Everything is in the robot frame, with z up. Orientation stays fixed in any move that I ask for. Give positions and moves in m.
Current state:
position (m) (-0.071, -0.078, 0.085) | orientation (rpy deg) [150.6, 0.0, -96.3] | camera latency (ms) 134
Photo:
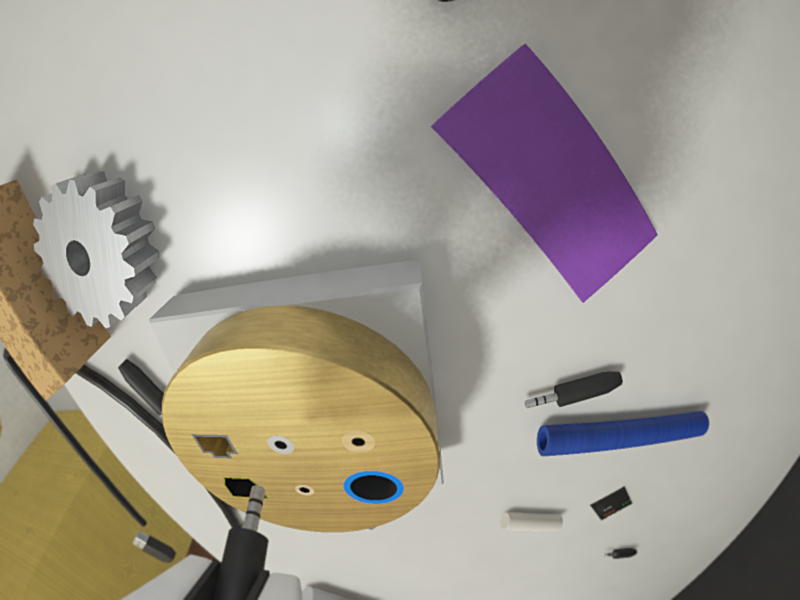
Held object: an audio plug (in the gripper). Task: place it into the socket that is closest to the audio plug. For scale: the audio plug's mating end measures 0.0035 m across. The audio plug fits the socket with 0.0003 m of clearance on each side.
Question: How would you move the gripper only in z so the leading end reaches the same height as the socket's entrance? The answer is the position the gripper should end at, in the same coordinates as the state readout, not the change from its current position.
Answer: (-0.071, -0.078, 0.065)
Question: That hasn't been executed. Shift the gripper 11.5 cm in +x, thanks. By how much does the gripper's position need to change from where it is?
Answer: (0.115, 0.000, 0.000)
